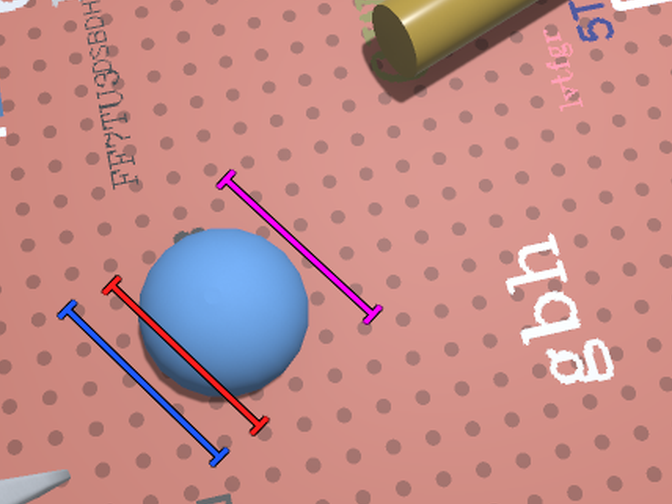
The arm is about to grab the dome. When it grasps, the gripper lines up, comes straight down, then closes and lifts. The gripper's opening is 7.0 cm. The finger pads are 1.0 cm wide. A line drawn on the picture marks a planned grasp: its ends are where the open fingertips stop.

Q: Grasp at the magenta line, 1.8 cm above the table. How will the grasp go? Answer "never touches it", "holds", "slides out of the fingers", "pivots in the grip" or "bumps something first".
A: never touches it
